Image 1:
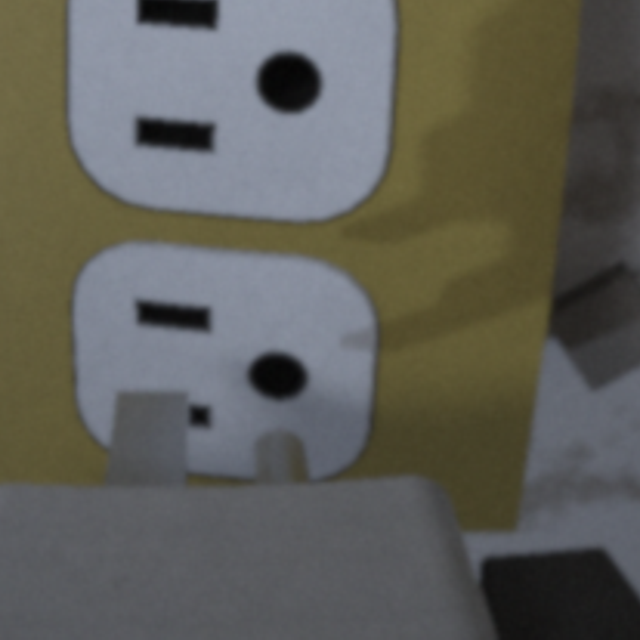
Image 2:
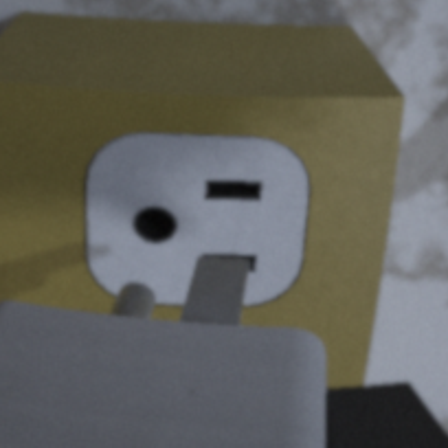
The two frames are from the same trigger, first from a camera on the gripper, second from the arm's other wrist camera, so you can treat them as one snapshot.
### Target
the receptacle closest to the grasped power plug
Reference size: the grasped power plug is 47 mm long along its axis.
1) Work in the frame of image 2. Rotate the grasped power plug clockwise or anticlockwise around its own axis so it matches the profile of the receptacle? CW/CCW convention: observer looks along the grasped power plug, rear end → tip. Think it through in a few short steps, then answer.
Across its tip, its midline runs from (120, 292) to (248, 302)
Matched to the receptacle, that would run from (120, 290) to (248, 305)
So it's rolled about 3° anticlockwise
Answer: clockwise
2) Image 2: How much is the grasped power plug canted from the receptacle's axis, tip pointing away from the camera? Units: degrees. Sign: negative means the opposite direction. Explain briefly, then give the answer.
Tip at (183, 298)
20 mm back along its center line: (154, 397)
If it were straight, that would be at (183, 399)
The difference has a component of 0.4 px nearer to the camera
At about 6.43 px/mm, that's 0.4 / 6.43 = 0.1 mm
Its rear end leans asin(0.1 / 20) = 0° that way
Answer: 0
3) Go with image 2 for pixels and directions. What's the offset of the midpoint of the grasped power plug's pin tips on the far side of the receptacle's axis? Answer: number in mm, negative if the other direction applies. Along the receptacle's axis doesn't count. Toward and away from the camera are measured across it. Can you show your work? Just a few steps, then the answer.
Image 2: tip at (183, 298), receptacle at (195, 226)
Image 1: tip at (214, 449), receptacle at (222, 371)
Let g be the gap along the axis, d the offset away from image 2's camera, and s the offset to the right in image 2
s ≈ -1.6 mm
In image 2 it looks 9.6 mm out along the axis: 0.5 g + 0.87 d + 0.01 s = 9.6
In image 1 it looks 7.5 mm out along the axis: 0.55 g - 0.81 d + 0.2 s = 7.5
Solving: g = 16.5 mm, d = 1.6 mm
Answer: 1.6
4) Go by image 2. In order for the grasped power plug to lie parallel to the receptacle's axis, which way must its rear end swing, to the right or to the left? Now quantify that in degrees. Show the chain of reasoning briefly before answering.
Tip at (183, 298)
20 mm back along its center line: (154, 397)
If it were straight, that would be at (183, 399)
The difference has a component of 28.9 px to the left
At about 9.55 px/mm, that's 28.9 / 9.55 = 3.0 mm
Its rear end leans asin(3.0 / 20) = 9° that way, so its tip points to the right
Answer: right, 9°
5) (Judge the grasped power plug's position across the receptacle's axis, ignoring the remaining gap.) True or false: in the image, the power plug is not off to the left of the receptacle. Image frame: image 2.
False
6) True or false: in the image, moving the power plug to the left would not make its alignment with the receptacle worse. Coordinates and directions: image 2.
False
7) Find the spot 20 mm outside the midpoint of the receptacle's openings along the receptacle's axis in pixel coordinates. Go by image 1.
(191, 482)
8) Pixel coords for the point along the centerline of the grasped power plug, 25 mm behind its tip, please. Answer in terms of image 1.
(218, 635)
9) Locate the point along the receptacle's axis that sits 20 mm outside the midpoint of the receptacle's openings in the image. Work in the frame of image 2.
(196, 304)
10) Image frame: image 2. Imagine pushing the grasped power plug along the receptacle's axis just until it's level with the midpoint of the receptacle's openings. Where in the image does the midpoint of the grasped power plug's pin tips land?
(184, 235)
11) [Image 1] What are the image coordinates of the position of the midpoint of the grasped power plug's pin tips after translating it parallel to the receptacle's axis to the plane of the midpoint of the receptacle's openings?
(237, 360)
